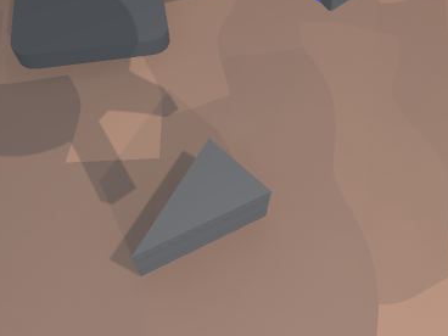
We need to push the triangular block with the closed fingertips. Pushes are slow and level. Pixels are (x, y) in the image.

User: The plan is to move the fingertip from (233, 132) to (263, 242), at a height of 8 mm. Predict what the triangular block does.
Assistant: It slides, and turns clockwise by about 25° (seen from above).
